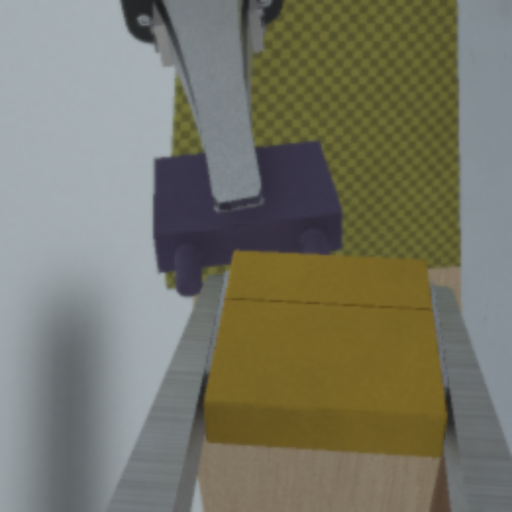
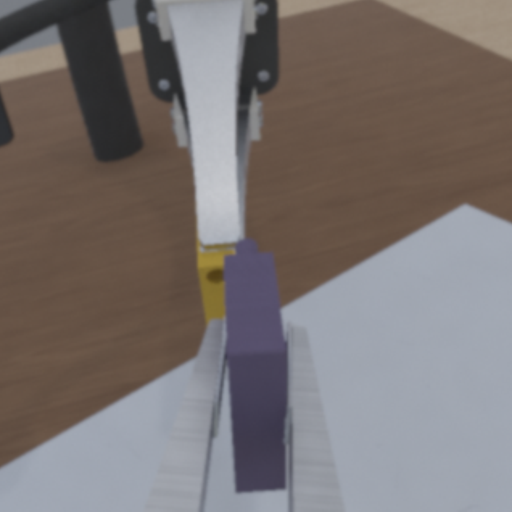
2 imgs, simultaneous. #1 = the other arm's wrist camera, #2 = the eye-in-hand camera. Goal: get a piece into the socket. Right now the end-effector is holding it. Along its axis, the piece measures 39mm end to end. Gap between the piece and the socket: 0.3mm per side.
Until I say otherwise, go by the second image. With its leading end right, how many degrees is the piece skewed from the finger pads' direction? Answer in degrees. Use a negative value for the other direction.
-7

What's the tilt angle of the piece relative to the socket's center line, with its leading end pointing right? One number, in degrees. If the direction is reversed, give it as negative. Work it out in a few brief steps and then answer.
Leading end at (247, 288)
30 mm back along its center line: (256, 389)
If it were straight, that would be at (259, 407)
The difference has a component of 2.3 px left
At about 4.82 px/mm, that's 2.3 / 4.82 = 0.5 mm
Its rear end leans asin(0.5 / 30) = 1° that way, so its leading end points right
Answer: +1

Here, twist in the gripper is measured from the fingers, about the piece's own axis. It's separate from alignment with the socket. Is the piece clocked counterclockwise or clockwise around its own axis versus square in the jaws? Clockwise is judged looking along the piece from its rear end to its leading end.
counterclockwise

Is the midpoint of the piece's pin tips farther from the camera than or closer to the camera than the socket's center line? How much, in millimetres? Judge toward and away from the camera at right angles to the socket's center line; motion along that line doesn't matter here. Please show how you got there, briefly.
The second image: leading end at (247, 288), socket at (221, 307)
The first image: leading end at (256, 280), socket at (328, 274)
Let g be the gap along the axis, d the offset away from the second image's camera, and s the offset to the right in the second image
s ≈ 7.2 mm
In the second image it looks -4.0 mm out along the axis: 0.83 g + 0.56 d - 0.01 s = -4.0
In the first image it looks -14.3 mm across the axis (right is positive): 1.0 d + 0.02 s = -14.3
Solving: g = 5.0 mm, d = -14.4 mm
Answer: closer, 14.4 mm

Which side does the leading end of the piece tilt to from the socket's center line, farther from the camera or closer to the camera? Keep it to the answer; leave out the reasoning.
farther

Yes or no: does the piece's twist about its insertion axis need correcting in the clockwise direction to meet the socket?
No
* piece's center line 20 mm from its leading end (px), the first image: (246, 216)
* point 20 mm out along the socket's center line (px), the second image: (225, 377)
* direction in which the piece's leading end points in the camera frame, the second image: [-0.05, -0.45, 0.89]
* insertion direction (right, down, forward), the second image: [-0.07, -0.63, 0.77]
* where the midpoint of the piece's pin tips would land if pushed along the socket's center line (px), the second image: (246, 271)
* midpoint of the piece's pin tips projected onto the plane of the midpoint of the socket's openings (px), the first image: (253, 299)

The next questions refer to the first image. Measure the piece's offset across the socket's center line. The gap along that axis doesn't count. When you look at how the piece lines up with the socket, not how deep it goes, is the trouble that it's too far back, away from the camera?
Yes
